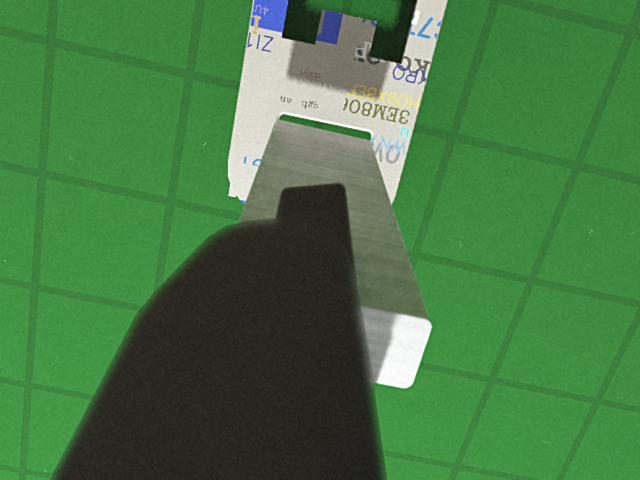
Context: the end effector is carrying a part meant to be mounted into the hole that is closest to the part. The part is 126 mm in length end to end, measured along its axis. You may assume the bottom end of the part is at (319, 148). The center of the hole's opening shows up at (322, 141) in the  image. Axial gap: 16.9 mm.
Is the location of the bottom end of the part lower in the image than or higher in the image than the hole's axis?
higher
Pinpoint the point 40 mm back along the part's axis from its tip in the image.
(319, 180)
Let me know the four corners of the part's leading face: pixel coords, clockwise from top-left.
(275, 118), (372, 140), (362, 176), (268, 155)
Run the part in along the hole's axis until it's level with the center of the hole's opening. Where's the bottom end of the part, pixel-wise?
(320, 137)
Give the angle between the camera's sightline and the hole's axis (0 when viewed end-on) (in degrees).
13°
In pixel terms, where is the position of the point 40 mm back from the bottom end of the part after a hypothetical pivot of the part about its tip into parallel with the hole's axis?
(319, 180)
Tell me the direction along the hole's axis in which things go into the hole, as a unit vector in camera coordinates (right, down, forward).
[0.00, -0.37, 0.93]
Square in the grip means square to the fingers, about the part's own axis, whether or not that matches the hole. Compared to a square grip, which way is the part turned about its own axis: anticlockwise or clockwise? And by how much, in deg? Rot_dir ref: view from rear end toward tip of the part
clockwise, 18°
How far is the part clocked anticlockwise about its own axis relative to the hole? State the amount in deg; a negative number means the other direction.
-1
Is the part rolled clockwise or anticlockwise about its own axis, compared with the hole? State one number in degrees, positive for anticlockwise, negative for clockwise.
-1
